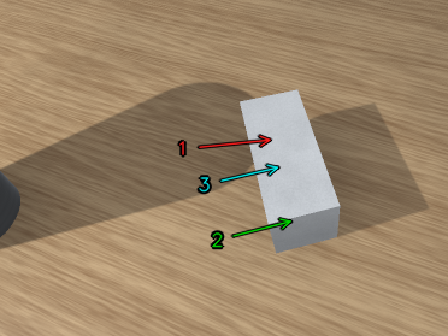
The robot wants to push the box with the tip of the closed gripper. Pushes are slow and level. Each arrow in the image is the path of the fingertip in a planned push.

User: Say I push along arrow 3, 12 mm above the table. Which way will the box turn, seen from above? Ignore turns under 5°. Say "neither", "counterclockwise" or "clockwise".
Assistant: clockwise
